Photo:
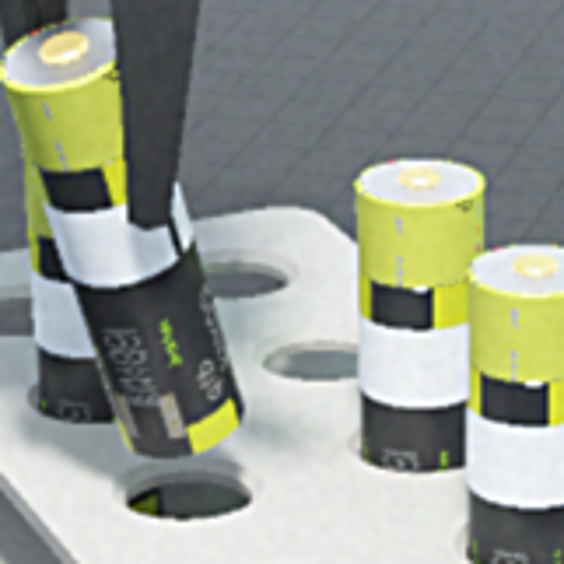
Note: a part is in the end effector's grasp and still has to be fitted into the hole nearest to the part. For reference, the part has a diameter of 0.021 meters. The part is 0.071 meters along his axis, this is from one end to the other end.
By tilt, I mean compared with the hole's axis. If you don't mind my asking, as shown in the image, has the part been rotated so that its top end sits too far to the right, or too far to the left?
Its top end sits 13° too far to the left.

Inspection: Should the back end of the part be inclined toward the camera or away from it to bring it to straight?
The back end should be inclined 10° away from the camera.

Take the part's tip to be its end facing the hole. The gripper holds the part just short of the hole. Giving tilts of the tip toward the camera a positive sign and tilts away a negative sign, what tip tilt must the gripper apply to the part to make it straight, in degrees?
+10°

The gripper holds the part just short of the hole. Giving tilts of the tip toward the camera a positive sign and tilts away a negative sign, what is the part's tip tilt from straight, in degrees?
-10°
